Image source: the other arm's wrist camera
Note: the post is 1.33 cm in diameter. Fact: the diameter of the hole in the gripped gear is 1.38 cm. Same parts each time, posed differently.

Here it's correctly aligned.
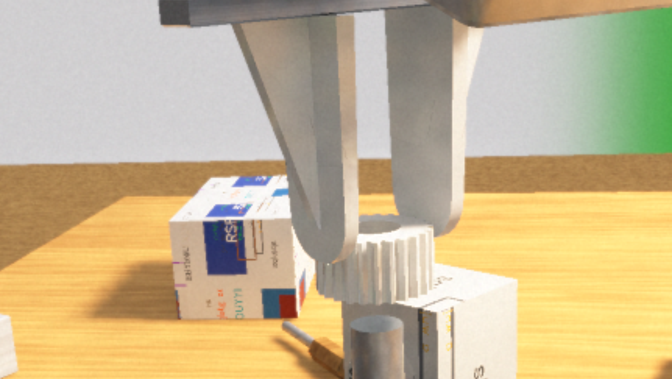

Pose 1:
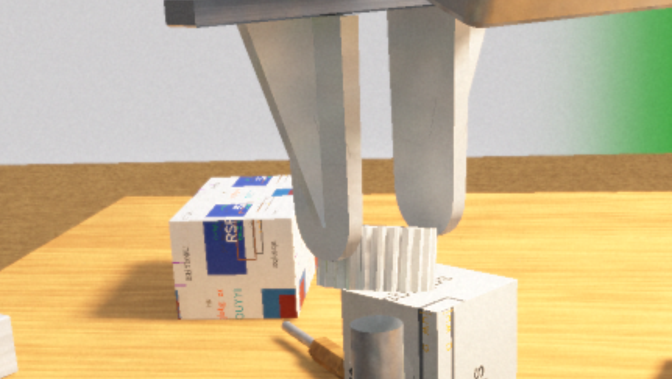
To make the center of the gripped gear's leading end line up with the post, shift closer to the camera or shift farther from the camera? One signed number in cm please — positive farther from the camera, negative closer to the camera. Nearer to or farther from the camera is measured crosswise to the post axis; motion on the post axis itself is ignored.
-0.01
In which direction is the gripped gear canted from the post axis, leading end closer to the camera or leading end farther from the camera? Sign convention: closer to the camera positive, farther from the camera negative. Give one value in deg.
13
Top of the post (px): [376, 323]
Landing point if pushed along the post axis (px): [376, 323]

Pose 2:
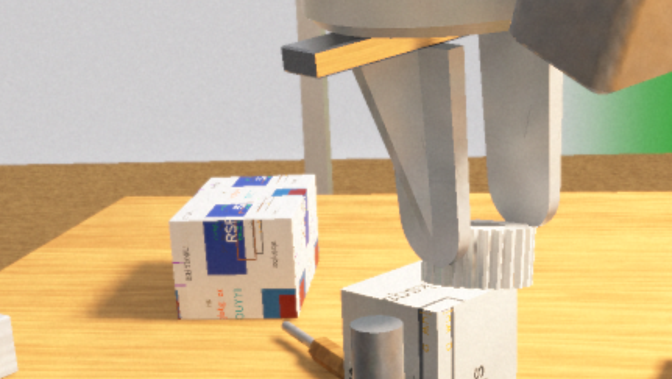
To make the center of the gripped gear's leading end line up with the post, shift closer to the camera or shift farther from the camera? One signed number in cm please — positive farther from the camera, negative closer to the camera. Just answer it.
-2.05
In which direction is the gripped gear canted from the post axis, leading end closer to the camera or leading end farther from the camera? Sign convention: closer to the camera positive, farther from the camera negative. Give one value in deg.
8
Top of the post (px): [376, 323]
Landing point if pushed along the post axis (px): [476, 296]

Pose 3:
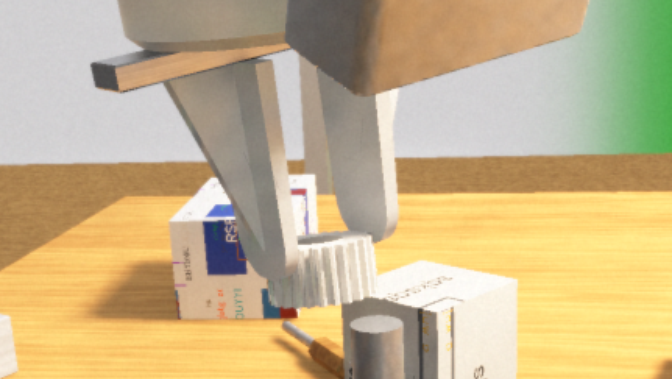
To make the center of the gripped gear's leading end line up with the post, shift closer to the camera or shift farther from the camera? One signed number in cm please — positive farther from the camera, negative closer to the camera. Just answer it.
-1.79
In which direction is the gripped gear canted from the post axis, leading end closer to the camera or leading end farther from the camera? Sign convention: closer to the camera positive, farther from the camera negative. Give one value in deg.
6
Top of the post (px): [376, 323]
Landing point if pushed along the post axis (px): [324, 304]
